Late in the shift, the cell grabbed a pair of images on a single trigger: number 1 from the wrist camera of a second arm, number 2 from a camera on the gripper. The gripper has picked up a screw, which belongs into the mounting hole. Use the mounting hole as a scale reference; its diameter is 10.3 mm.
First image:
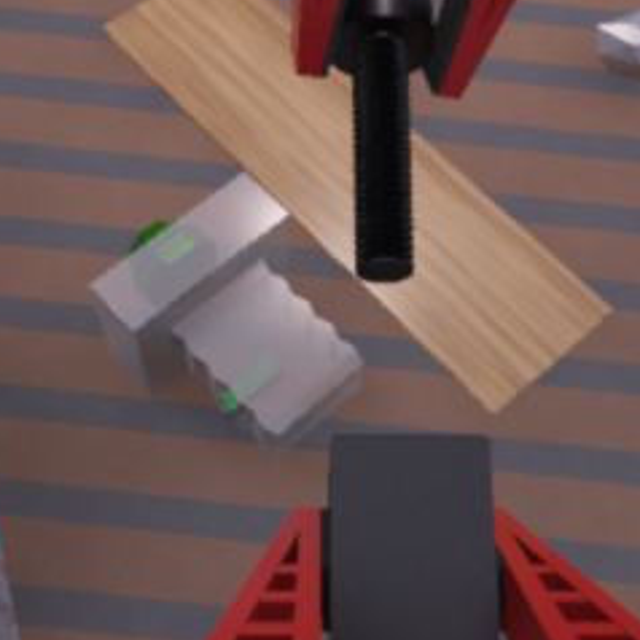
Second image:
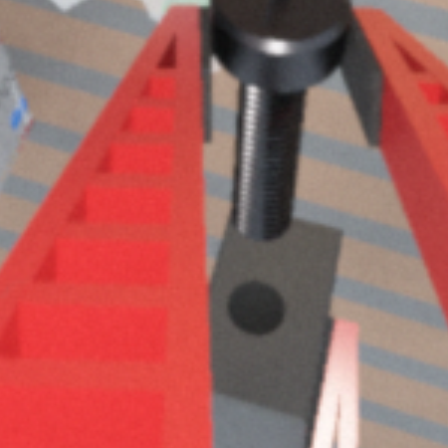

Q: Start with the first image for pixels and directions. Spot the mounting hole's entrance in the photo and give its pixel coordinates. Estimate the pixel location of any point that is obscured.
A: (389, 459)
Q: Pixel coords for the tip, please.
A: (384, 273)
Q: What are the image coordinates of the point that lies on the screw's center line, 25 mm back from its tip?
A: (381, 135)
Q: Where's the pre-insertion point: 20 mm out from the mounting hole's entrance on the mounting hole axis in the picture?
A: (386, 335)
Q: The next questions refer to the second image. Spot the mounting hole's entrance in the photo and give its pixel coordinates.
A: (256, 307)
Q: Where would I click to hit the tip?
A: (261, 216)
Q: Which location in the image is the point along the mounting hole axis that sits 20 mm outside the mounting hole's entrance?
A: (262, 243)
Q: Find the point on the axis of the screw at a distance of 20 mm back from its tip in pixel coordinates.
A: (268, 137)
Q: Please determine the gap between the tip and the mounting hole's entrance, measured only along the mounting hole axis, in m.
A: 0.0299
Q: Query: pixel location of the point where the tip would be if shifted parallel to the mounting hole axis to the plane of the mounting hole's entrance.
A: (252, 316)
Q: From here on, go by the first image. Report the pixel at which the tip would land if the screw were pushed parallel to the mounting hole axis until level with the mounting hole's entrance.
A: (388, 456)
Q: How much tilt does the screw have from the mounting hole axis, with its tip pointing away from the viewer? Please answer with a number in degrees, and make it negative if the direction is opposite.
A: 0
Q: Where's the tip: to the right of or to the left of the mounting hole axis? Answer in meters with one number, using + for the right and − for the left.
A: -0.0001
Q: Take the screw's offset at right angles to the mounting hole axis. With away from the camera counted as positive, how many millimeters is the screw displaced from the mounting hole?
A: -1.8 mm
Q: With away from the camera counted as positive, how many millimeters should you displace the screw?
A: 1.8 mm
